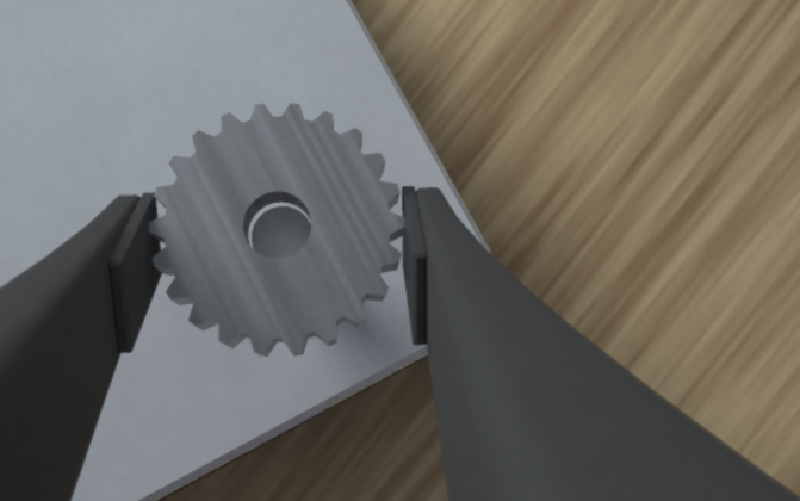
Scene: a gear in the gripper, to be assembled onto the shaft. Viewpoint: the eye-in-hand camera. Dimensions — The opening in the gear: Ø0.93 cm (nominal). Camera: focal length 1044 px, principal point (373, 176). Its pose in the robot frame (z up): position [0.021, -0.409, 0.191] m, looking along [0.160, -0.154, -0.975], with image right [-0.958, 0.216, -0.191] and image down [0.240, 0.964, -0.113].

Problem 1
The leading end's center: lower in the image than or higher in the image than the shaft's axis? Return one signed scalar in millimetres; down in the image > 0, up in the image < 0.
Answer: +0.1
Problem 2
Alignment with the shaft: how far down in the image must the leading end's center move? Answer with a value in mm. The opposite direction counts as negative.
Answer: -0.1
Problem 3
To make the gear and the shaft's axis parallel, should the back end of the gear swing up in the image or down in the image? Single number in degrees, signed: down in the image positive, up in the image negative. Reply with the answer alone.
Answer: 0
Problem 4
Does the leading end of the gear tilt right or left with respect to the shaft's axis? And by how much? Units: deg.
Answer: 0 degrees
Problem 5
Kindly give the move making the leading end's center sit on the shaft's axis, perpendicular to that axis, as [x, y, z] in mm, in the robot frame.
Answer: [0.0, -0.1, 0.0]
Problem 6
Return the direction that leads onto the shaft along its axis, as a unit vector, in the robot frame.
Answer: [0.23, 0.06, -0.97]
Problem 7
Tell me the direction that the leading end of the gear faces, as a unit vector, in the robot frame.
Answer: [0.23, 0.07, -0.97]
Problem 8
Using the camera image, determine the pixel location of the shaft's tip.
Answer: (282, 236)
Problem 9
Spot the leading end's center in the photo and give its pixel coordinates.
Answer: (281, 234)
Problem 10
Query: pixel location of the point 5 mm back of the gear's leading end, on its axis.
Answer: (278, 227)
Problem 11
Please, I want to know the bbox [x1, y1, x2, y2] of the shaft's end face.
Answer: [251, 206, 313, 267]
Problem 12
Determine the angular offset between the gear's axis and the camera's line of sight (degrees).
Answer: 11 degrees
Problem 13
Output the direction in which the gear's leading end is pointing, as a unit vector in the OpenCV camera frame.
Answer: [-0.02, 0.23, 0.97]
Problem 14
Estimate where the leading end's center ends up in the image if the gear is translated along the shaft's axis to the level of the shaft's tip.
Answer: (282, 237)
